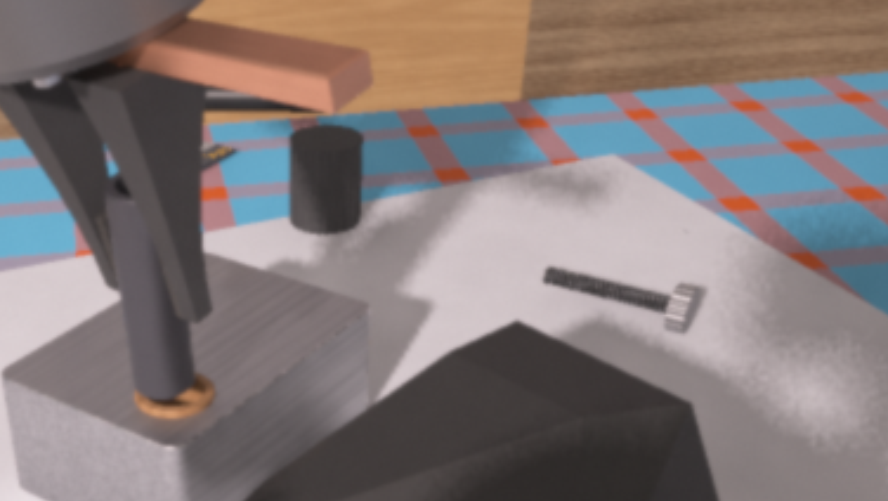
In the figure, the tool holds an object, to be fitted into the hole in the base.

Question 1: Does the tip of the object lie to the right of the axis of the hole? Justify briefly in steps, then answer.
Tip at [164, 379], hole at [174, 390]
Gap along the axis ≈ 8.5 mm
Pushed straight in, it lands at [166, 411]
Its miss has a component of 9.6 px to the left
Scale that way ≈ 4.35 px/mm
Offset = 9.6 / 4.35 = 2.2 mm
=> No

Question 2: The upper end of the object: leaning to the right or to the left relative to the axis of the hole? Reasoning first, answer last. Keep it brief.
Tip at [164, 379]
30 mm back along its center line: [149, 265]
If it were straight, that would be at [154, 256]
The difference has a component of 5.9 px to the left
At about 4.82 px/mm, that's 5.9 / 4.82 = 1.2 mm
Its upper end leans asin(1.2 / 30) = 2° that way, so its tip points to the right
=> Left

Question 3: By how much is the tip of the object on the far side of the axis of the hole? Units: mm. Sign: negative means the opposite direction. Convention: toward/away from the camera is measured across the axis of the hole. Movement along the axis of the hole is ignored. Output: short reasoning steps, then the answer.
Tip at [164, 379], hole at [174, 390]
Gap along the axis ≈ 8.5 mm
Pushed straight in, it lands at [166, 411]
Its miss has a component of 20.9 px nearer to the camera
Scale that way ≈ 2.34 px/mm
Offset = 20.9 / 2.34 = 8.9 mm
=> -8.9

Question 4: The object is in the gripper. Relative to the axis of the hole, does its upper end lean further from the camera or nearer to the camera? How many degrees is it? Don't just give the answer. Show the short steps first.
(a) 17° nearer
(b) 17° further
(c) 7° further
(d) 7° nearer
If it were straight, the object would be seen about 59° from end-on
It's seen about 52° from end-on
Its upper end leans 59 - 52 = 7° nearer to the camera, so its tip points further from the camera
=> d

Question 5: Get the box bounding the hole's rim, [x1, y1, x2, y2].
[144, 373, 205, 406]

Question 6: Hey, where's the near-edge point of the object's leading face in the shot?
[165, 399]

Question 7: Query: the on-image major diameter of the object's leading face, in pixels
63 px

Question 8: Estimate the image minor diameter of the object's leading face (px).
39 px

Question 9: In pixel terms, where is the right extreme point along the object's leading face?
[195, 376]

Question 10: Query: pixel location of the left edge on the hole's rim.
[144, 392]

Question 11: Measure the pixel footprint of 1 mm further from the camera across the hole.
2.3

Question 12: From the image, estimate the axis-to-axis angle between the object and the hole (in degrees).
7°
